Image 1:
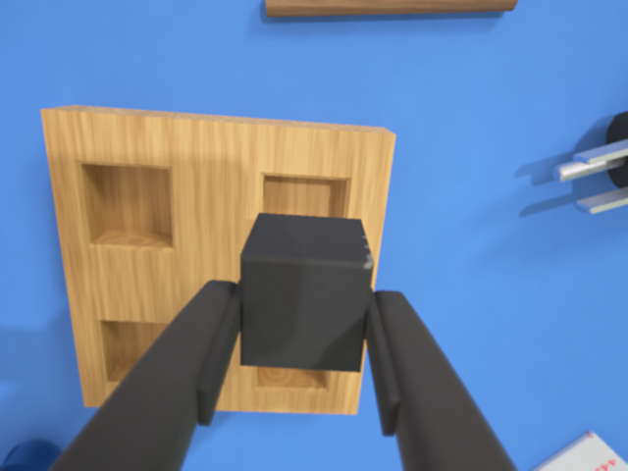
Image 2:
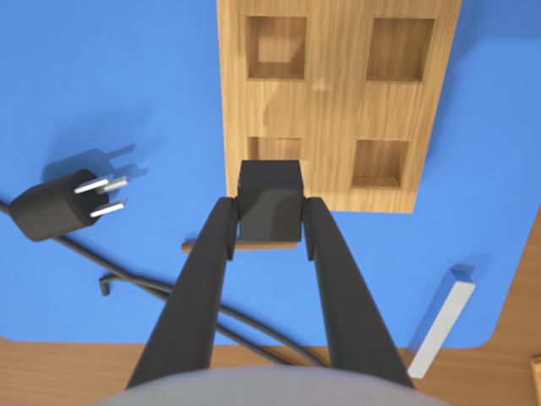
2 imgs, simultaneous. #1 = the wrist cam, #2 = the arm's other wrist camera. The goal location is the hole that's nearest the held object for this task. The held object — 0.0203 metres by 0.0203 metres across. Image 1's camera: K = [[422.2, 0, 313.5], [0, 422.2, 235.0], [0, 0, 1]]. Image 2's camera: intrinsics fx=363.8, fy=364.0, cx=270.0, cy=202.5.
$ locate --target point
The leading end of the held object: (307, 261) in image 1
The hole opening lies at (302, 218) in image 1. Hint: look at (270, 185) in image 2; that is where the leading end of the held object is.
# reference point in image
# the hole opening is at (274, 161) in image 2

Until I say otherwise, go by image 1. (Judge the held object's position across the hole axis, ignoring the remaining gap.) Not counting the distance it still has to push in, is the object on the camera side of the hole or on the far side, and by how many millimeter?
On the far side, 1.1 mm.
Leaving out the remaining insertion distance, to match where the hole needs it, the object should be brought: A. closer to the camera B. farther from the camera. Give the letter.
A
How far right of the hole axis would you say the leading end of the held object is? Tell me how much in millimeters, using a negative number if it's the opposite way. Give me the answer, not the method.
0.5
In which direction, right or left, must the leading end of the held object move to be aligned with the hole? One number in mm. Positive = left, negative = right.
0.5
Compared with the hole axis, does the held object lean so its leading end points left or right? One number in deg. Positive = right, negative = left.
3
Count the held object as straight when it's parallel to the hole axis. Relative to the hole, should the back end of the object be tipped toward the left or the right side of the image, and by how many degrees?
Toward the right side, 3 degrees
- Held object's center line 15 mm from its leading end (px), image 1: (304, 296)
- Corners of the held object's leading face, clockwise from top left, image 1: (262, 214), (357, 220), (348, 304), (260, 298)
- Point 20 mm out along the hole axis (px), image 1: (304, 248)
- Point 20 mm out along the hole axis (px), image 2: (272, 182)
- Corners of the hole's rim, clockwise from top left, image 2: (249, 137), (300, 138), (298, 185), (250, 183)
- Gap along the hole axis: 24.5 mm
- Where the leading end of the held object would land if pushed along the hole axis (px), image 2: (273, 159)
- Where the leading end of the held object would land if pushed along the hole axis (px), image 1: (304, 222)
